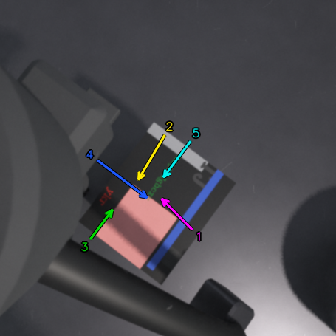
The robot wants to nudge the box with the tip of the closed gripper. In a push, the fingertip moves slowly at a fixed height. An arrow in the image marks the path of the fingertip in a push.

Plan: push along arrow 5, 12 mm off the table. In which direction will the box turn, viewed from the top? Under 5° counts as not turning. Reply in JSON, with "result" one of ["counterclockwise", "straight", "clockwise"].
{"result": "straight"}
